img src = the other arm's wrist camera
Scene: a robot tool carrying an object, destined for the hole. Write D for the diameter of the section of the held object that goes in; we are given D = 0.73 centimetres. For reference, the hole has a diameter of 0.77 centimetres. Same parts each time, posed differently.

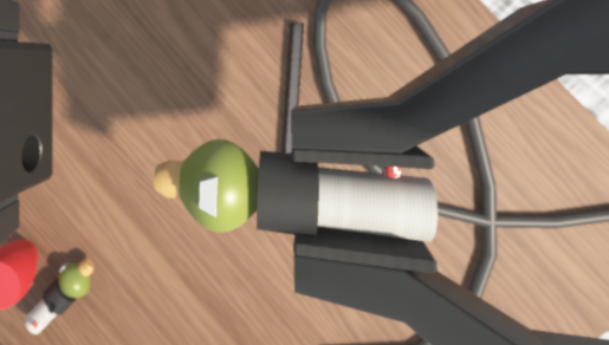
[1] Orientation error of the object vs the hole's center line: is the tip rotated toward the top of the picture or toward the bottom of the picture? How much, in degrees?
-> 1 deg up
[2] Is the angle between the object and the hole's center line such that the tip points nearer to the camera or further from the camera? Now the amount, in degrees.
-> 3 deg nearer
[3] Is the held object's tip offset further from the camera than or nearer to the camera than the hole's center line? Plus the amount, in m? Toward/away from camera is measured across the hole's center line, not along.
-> 0.0040 m further
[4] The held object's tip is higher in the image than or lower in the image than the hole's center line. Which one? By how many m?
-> 0.0025 m lower

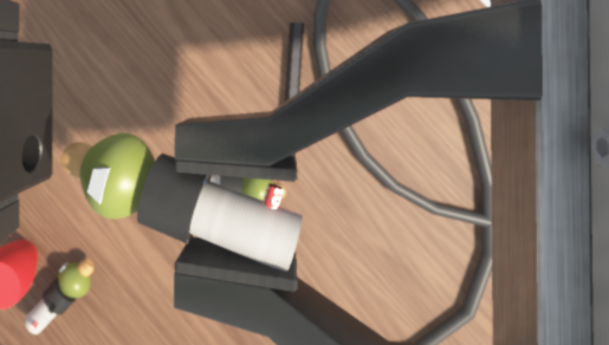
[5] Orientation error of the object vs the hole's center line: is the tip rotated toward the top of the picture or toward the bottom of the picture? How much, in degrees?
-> 15 deg up
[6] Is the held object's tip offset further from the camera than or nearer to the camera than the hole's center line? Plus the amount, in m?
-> 0.0017 m further
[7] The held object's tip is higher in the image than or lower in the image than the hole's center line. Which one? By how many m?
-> 0.0004 m higher
